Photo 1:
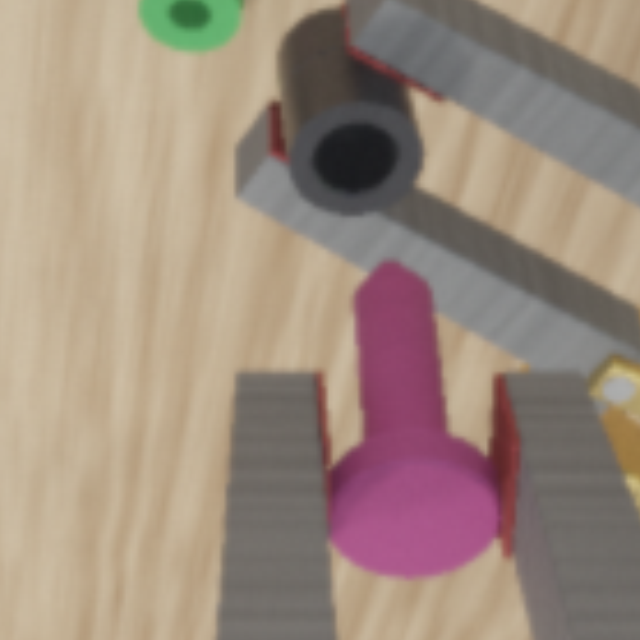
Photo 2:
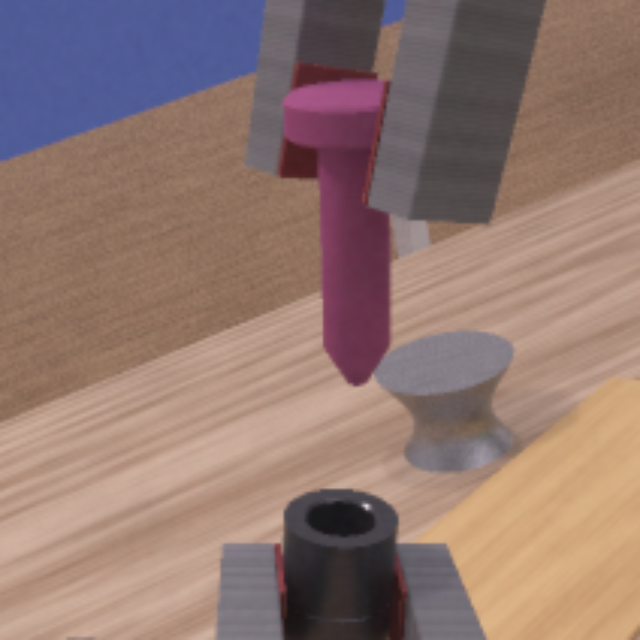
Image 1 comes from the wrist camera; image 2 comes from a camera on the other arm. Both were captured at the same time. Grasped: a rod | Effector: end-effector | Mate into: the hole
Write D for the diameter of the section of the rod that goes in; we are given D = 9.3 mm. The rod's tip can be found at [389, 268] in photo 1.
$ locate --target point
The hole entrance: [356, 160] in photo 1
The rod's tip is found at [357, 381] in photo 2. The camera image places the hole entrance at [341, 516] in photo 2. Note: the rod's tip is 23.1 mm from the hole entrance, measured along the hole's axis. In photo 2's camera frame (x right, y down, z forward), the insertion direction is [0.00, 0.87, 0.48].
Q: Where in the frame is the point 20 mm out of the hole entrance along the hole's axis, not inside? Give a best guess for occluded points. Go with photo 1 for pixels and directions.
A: [373, 254]
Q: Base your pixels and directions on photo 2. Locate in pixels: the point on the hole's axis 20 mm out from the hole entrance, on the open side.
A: [347, 398]
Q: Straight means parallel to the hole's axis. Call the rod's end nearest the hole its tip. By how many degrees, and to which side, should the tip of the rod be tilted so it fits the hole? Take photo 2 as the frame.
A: 3.9° to the left
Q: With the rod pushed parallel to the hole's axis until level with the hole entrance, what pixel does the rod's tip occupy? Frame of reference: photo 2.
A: [348, 520]
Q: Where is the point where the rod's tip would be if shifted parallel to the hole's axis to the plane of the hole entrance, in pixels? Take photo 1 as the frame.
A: [369, 158]
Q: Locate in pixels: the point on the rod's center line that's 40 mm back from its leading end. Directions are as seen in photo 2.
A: [353, 95]
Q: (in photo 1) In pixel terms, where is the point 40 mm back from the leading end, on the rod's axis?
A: [414, 522]
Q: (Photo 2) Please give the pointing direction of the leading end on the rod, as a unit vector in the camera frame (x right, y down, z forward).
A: [0.07, 0.88, 0.47]
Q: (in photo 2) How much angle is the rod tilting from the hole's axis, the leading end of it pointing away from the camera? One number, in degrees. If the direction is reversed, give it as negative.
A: -0.6
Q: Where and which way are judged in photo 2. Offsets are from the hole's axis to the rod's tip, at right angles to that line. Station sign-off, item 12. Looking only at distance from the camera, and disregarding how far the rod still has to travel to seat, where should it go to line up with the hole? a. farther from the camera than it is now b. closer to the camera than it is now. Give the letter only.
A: a
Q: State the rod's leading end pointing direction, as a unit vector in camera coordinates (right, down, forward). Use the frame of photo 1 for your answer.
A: [0.01, -0.65, 0.76]
